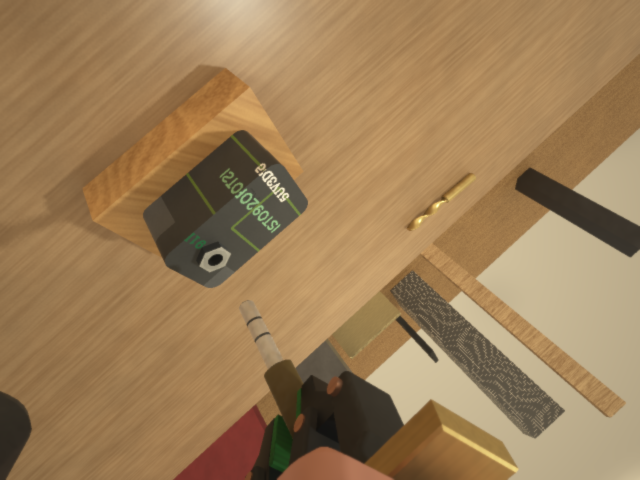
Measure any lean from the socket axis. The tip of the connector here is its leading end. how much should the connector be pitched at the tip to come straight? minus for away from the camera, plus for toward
-1.8°

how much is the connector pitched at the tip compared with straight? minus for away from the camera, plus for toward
+1.8°

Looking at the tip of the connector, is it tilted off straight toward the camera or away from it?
Toward

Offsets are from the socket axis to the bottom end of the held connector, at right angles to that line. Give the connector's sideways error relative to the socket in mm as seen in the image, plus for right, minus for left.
+1.1 mm

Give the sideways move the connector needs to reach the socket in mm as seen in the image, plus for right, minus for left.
-1.1 mm

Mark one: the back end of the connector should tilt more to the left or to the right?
right

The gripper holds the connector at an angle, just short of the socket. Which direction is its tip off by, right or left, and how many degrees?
Right, 4.2 degrees

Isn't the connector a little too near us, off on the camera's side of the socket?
No

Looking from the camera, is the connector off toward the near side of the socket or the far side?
Far side
